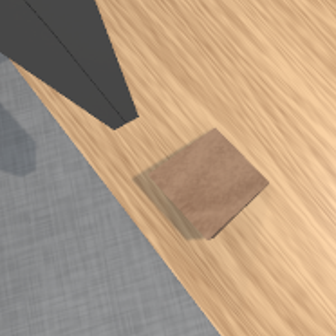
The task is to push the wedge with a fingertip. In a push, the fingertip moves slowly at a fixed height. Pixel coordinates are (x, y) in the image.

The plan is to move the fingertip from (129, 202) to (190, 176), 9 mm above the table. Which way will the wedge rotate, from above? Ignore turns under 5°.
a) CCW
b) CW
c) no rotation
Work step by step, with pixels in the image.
In the image, it goes mostly right.
The center of mass is at (205, 187).
The push's line passes above the center of mass.
Pushing right, above the center of mass, turns it clockwise.
Answer: b
